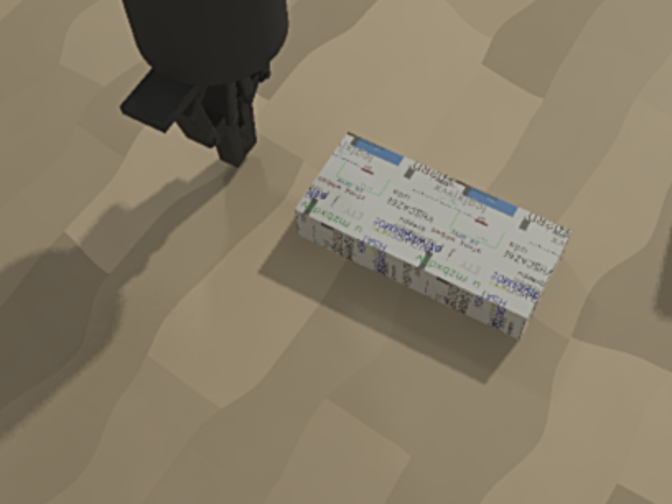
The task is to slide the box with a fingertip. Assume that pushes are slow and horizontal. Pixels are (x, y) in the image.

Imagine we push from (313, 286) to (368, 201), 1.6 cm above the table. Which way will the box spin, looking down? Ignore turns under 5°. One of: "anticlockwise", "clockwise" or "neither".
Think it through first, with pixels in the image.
In the image, it goes mostly up.
The center of mass is at (431, 232).
The push's line passes left of the center of mass.
Pushing up, left of the center of mass, turns it clockwise.
Answer: clockwise
